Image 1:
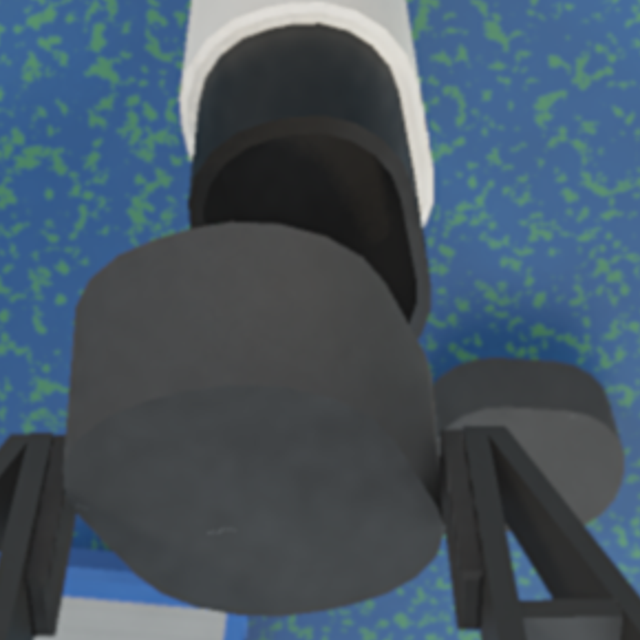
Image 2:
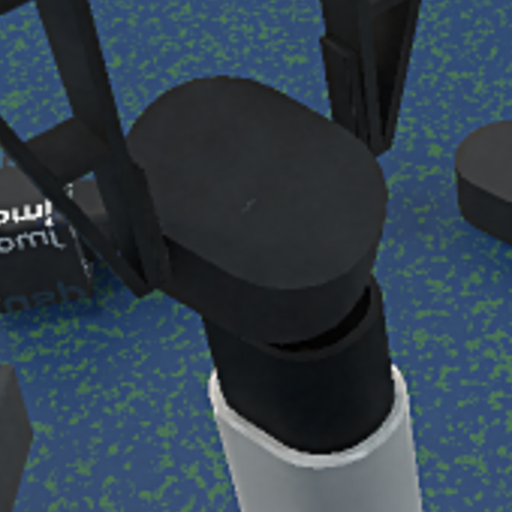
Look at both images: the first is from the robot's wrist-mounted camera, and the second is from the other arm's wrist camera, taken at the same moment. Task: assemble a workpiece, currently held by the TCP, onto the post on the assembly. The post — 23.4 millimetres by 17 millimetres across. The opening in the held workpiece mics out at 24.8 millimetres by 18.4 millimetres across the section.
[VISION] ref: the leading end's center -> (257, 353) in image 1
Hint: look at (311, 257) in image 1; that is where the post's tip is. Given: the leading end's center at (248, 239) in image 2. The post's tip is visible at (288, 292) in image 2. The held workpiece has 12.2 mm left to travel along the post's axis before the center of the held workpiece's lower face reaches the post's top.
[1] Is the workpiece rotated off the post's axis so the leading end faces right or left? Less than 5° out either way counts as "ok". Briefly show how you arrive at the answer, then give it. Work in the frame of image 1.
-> Leading end at (257, 353)
10 mm back along its center line: (258, 473)
If it were straight, that would be at (255, 437)
The difference has a component of 2.0 px right
At about 15.2 px/mm, that's 2.0 / 15.2 = 0.1 mm
Its back end leans asin(0.1 / 10) = 1° that way, so its leading end points left
=> ok

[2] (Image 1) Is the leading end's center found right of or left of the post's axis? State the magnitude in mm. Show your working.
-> Leading end at (257, 353), post at (311, 257)
Gap along the axis ≈ 12.2 mm
Pushed straight on, it lands at (259, 267)
Its miss has a component of 52.1 px left
Scale that way ≈ 13.18 px/mm
Offset = 52.1 / 13.18 = 4.0 mm
=> left, 4.0 mm

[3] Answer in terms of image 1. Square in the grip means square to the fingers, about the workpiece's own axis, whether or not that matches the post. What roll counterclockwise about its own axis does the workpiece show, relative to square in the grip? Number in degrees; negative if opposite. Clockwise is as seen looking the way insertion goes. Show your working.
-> Across its leading end, its midline runs from (117, 390) to (405, 315)
Square in the fingers, that would run from (101, 357) to (413, 350)
So it's rolled about 21° counterclockwise
=> 21

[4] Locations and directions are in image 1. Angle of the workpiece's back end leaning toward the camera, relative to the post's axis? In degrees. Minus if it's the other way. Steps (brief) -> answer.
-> If it were straight, the workpiece would be seen about 33° from end-on
It's seen about 53° from end-on
Its back end leans 53 - 33 = 20° away from the camera, so its leading end points toward the camera
=> -20

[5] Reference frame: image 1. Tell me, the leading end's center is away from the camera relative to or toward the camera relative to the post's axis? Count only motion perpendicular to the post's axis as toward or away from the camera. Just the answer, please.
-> away

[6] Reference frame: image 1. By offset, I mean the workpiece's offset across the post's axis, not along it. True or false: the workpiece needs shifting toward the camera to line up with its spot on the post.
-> True

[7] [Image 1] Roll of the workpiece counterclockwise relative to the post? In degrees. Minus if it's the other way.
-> 11

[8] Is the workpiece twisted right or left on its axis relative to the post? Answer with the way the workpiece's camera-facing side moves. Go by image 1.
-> left

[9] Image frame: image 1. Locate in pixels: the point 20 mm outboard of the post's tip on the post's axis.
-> (315, 407)

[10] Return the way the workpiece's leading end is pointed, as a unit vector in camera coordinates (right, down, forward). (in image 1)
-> [-0.02, -0.80, 0.61]

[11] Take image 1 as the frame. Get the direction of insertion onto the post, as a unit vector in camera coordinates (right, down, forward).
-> [-0.01, -0.54, 0.84]

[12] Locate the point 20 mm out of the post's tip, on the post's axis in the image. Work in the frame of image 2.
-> (263, 168)

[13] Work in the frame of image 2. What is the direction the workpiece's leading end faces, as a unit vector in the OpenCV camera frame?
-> [-0.19, 0.48, 0.86]

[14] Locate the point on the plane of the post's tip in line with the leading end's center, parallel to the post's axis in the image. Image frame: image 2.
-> (264, 313)

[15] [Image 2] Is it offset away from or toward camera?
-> Toward

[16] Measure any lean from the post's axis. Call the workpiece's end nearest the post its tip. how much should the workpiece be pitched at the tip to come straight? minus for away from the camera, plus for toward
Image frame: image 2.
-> +18°

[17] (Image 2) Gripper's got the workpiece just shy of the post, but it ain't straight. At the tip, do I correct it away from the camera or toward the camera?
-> Toward
